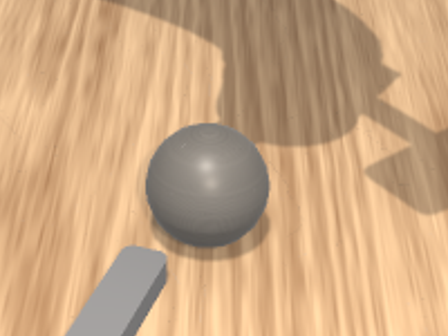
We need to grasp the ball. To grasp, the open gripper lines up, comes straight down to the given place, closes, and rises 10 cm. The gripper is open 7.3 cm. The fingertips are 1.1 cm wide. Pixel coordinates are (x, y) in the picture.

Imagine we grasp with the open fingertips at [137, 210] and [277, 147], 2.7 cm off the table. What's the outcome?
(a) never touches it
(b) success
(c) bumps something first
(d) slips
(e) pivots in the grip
b
